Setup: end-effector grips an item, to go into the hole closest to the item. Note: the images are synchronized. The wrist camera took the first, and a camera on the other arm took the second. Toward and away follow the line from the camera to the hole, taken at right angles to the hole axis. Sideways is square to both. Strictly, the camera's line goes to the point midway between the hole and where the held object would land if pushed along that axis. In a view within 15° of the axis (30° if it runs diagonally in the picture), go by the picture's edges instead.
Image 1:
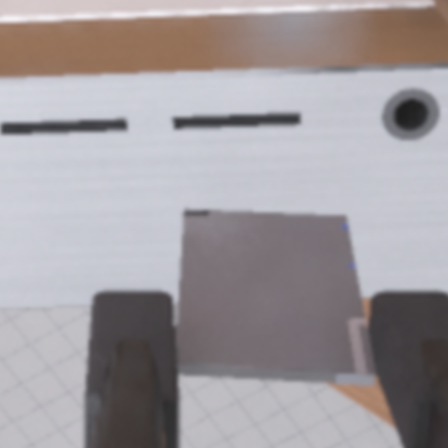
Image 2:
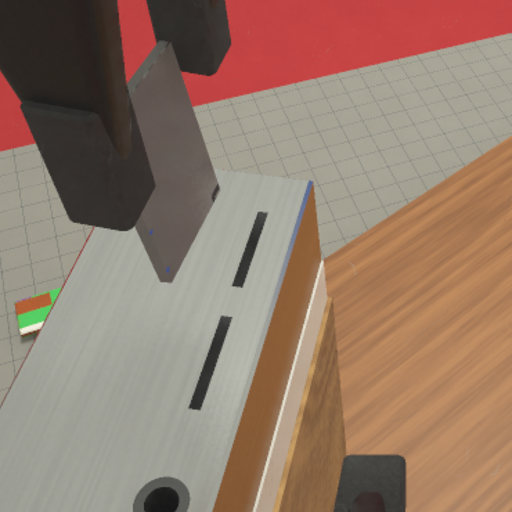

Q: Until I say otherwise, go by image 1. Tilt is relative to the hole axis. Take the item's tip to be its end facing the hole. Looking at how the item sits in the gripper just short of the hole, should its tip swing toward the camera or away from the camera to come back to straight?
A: Its tip should swing 5.6° away from the camera.
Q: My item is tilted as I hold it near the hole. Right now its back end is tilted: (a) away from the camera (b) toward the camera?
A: a
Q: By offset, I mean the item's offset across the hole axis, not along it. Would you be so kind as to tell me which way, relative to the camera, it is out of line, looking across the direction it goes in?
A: Toward the camera
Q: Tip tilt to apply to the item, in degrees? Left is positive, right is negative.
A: +6.0°
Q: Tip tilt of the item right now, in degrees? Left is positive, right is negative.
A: -6.0°
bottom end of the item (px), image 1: (264, 216)
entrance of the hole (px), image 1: (236, 120)
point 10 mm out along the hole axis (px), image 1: (242, 143)
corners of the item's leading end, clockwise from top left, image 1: (183, 207), (346, 214), (345, 226), (183, 219)
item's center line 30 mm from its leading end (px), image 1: (273, 363)
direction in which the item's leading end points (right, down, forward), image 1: [0.08, -0.44, 0.89]
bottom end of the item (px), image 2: (192, 234)
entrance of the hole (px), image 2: (211, 360)
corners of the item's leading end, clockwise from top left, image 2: (210, 189), (220, 190), (172, 283), (160, 282)
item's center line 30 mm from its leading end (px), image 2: (137, 93)
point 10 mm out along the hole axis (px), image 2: (203, 337)
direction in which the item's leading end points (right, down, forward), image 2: [0.06, 0.69, 0.72]
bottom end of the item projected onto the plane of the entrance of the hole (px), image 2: (231, 362)
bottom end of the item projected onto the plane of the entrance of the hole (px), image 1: (235, 99)
